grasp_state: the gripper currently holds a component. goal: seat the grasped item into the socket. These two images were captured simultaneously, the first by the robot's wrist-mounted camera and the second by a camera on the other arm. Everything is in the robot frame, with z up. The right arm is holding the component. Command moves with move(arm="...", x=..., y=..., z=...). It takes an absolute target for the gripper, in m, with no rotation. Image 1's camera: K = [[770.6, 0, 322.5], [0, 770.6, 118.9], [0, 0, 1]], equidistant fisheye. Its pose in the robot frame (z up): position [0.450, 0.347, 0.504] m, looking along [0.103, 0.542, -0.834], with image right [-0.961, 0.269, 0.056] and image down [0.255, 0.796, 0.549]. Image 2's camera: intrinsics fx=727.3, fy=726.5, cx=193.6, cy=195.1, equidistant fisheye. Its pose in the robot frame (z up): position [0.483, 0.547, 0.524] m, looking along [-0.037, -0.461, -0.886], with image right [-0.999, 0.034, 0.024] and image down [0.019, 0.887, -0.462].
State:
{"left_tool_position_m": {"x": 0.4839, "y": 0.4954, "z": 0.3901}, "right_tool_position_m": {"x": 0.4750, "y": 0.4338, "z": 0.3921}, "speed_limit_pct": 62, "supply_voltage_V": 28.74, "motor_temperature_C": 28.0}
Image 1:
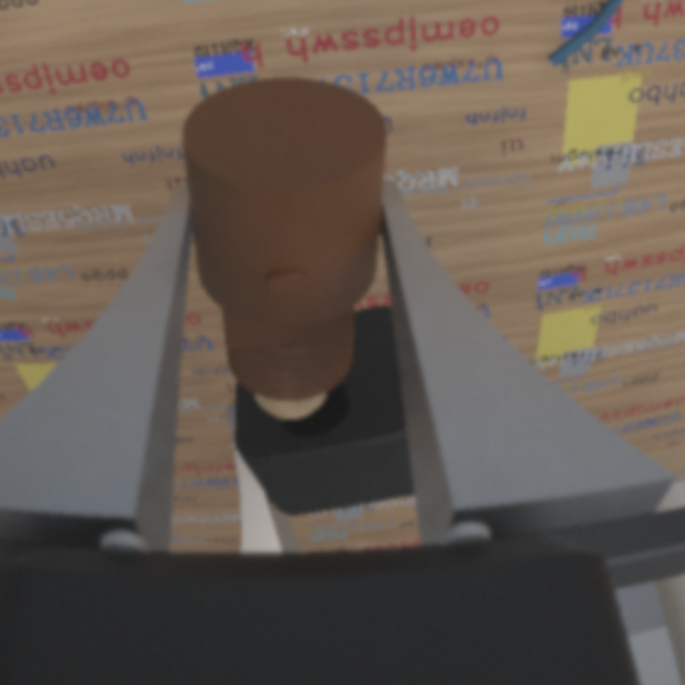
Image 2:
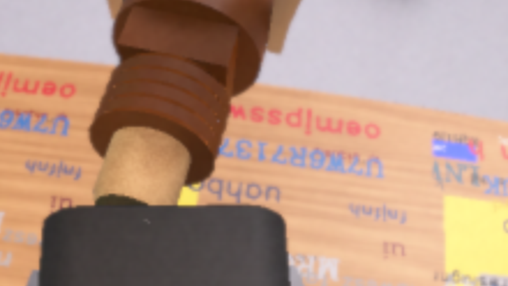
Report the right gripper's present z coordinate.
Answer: 0.3921 m

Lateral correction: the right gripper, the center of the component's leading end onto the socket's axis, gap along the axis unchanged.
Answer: move(arm="right", x=0.4710, y=0.4339, z=0.3931)

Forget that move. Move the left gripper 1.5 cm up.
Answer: move(arm="left", x=0.4839, y=0.4954, z=0.4051)
